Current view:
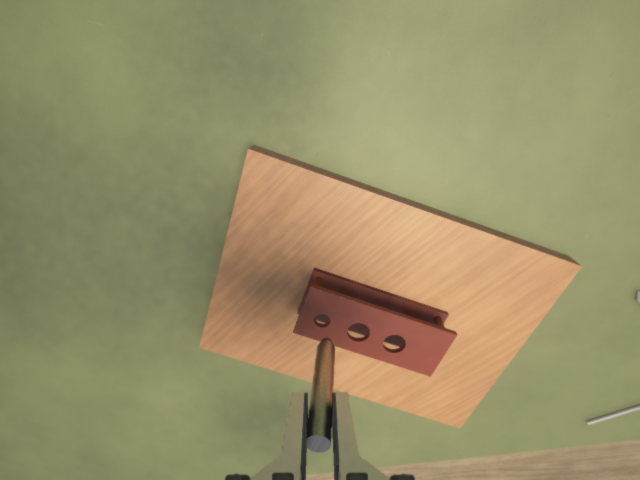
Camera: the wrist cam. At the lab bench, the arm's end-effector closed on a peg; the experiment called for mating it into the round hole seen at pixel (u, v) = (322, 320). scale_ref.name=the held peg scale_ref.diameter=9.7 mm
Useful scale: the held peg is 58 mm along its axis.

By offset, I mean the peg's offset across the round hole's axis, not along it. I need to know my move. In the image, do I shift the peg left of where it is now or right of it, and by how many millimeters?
Left of it, 4 mm

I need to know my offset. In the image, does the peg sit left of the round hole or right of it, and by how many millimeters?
Right of it, 4 mm

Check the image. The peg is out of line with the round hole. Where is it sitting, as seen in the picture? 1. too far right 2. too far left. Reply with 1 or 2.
1

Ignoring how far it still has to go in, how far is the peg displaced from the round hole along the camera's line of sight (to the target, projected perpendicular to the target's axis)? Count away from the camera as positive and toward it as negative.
-8 mm
